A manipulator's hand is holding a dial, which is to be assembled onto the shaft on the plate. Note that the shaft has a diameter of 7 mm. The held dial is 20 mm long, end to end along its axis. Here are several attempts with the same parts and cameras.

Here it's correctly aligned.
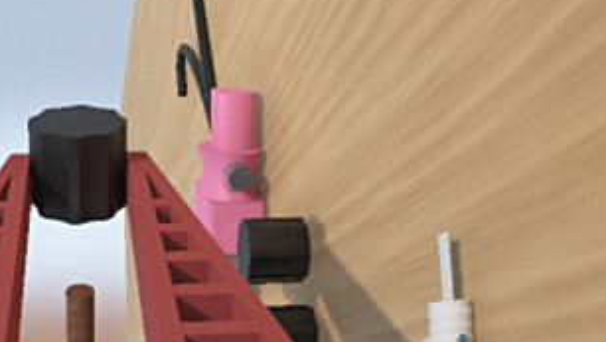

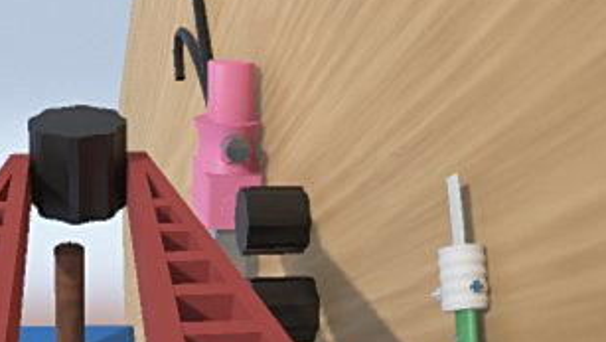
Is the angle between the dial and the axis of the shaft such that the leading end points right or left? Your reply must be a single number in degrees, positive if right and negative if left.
+0.2
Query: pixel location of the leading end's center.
(79, 204)

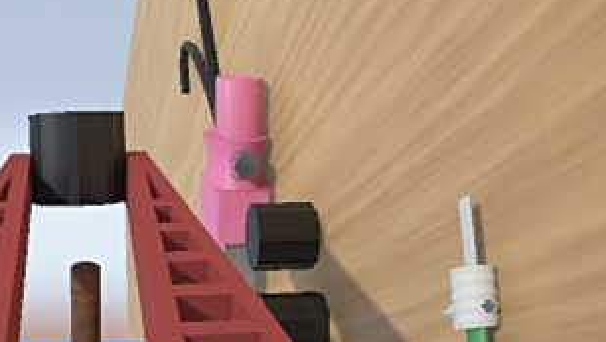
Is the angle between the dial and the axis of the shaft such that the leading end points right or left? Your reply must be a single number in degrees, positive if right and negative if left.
+1.1
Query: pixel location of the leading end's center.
(79, 203)

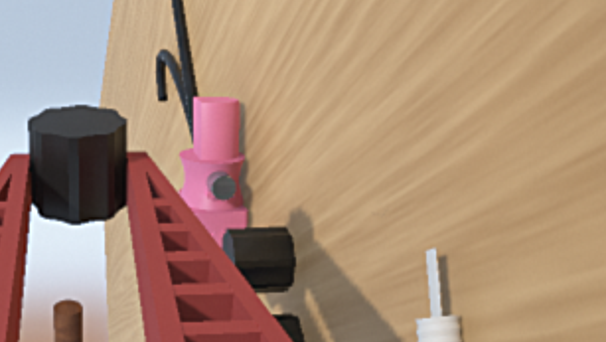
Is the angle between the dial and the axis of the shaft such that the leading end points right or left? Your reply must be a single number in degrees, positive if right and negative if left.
0.0
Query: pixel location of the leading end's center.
(79, 204)

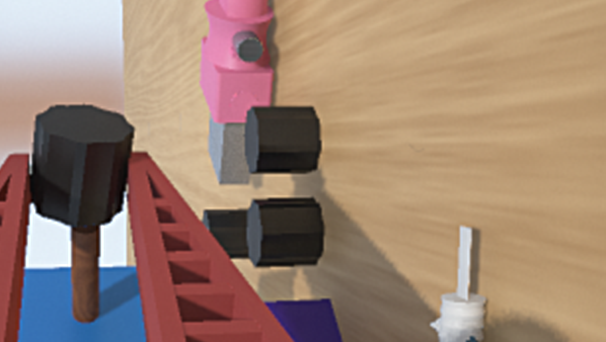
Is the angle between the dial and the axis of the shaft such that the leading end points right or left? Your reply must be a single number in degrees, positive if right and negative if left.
-6.8
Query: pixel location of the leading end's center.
(75, 204)
